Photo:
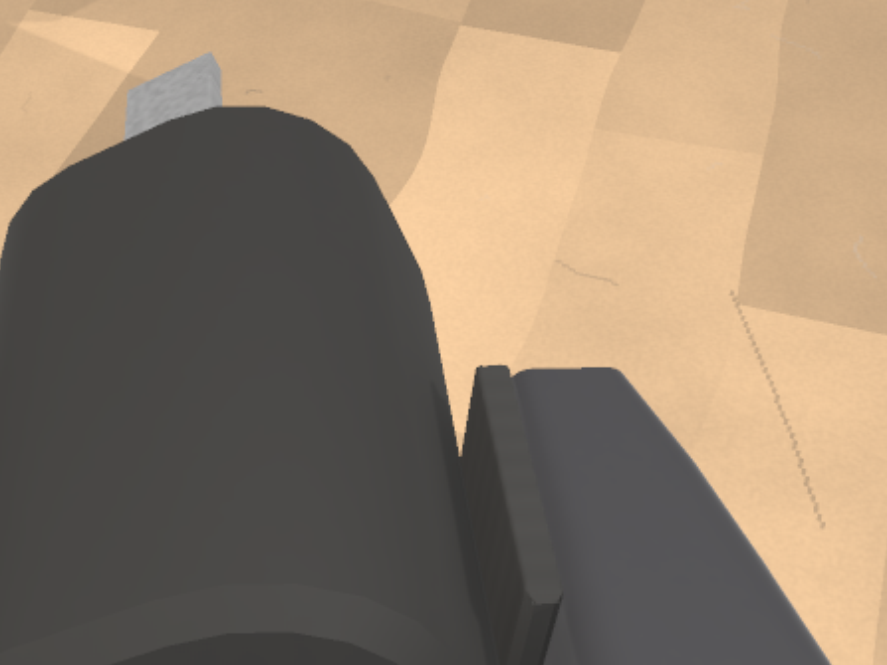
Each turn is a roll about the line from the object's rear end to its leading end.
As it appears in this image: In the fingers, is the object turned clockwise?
no
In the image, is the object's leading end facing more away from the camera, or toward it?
away
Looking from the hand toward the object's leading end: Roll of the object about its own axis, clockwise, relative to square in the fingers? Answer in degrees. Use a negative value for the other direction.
-26
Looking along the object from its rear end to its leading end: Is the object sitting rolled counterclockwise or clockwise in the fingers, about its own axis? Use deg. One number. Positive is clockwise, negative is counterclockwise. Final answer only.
-26
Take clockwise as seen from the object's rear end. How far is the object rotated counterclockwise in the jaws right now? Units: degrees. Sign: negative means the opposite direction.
26
